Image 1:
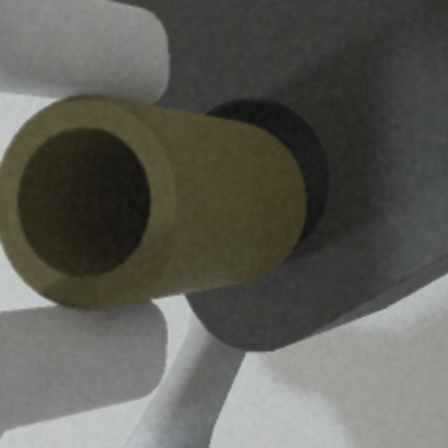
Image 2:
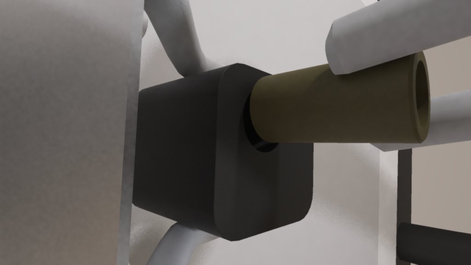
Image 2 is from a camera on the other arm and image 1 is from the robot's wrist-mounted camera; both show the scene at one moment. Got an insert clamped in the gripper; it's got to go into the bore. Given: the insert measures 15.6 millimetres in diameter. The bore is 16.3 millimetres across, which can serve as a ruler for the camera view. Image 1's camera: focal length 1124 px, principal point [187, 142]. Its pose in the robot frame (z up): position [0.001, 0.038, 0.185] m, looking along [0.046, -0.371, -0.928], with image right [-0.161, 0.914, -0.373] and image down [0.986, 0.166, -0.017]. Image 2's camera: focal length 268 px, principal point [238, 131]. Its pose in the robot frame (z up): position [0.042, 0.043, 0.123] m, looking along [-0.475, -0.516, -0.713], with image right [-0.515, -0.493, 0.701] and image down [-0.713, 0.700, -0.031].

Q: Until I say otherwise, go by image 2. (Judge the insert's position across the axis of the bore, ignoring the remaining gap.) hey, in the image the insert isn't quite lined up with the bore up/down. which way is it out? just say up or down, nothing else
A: up
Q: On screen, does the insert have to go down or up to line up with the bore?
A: Down
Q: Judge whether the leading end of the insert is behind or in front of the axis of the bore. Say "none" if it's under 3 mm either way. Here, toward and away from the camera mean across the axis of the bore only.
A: none
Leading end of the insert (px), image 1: [228, 202]
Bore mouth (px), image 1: [248, 180]
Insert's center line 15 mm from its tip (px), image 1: [165, 202]
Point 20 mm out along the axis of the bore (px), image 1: [166, 175]
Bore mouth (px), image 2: [265, 119]
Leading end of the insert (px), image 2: [271, 109]
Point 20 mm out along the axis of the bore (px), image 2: [347, 113]
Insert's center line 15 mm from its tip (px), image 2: [333, 103]
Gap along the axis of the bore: 2.7 mm
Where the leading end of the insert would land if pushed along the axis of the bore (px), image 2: [262, 110]
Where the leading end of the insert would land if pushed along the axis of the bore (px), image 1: [238, 202]
